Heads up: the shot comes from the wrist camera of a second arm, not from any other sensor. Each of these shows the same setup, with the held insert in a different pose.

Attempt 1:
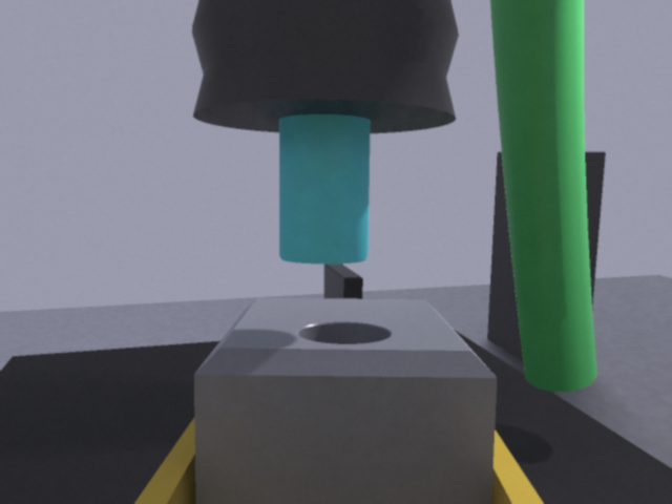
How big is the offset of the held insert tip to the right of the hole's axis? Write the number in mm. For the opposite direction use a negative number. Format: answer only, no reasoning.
-2.1

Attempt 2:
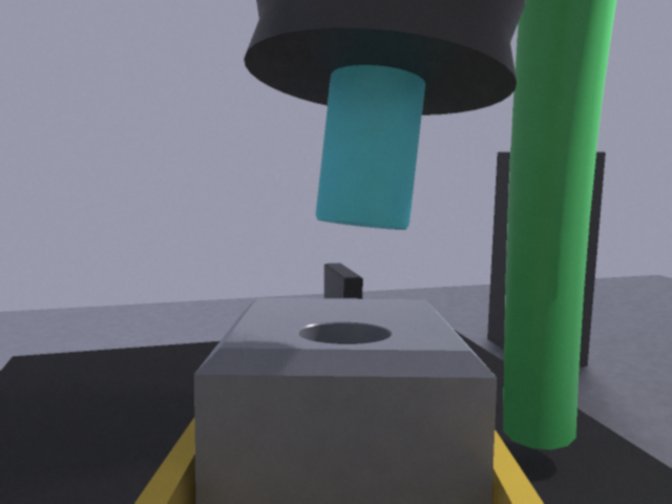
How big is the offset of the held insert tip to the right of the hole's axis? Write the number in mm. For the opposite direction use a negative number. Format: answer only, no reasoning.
1.5

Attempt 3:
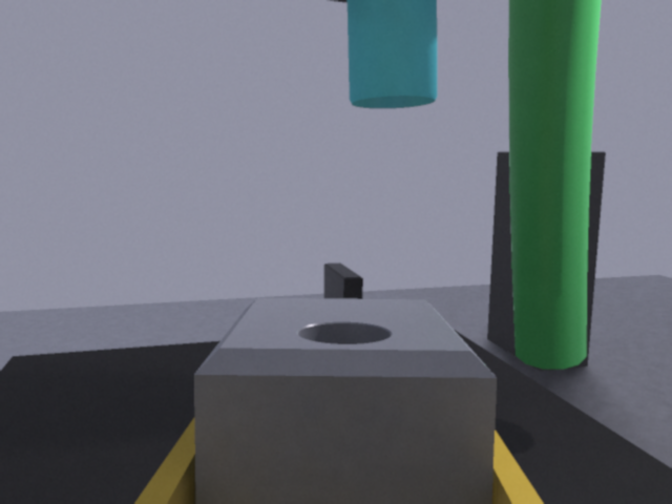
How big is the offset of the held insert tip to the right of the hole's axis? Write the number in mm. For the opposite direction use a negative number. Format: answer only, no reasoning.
4.5

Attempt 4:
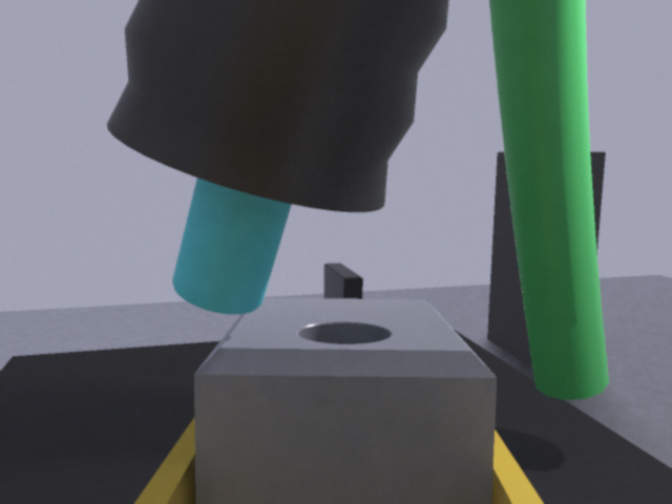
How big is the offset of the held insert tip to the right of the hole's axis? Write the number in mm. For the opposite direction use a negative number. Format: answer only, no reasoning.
-12.4

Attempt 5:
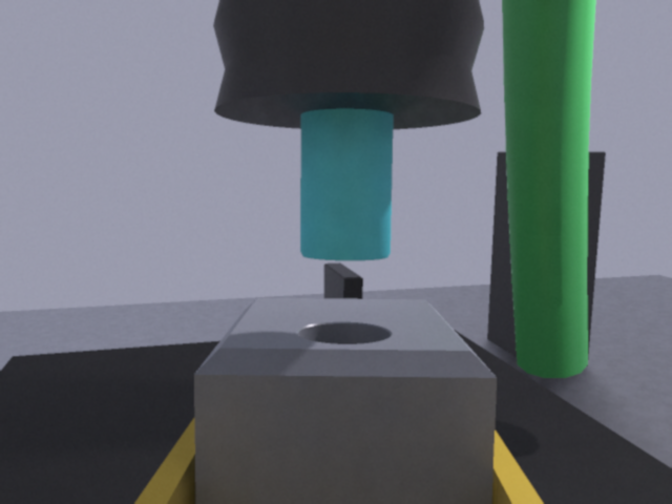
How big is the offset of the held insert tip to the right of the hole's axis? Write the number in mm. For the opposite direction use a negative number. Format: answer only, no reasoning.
0.0

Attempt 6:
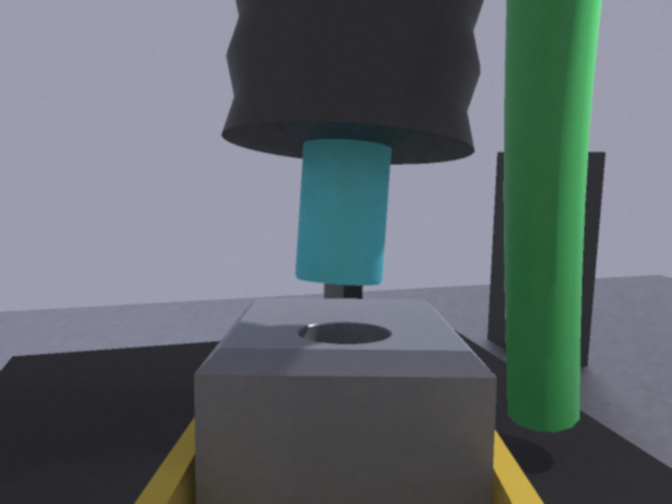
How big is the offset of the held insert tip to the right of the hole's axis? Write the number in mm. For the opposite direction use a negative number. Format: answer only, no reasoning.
-0.6

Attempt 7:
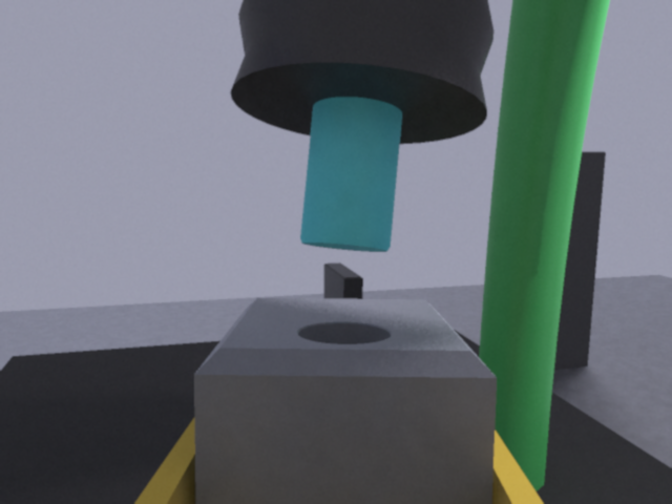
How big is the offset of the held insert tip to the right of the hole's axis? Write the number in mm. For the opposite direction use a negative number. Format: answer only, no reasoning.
-0.1

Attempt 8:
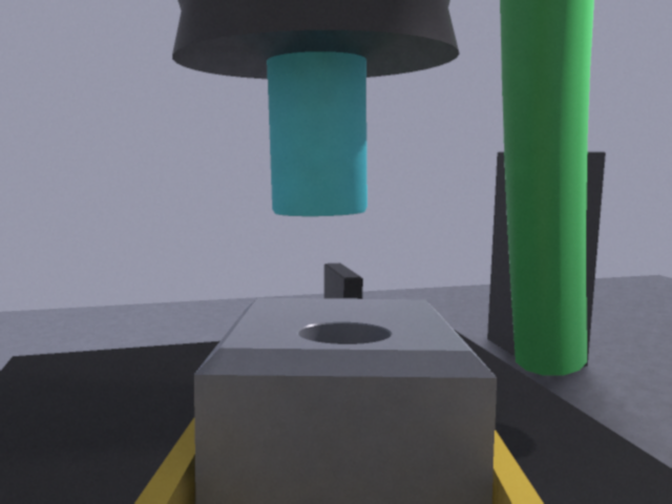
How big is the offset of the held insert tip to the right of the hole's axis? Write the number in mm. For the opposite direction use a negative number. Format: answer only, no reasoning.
-2.5
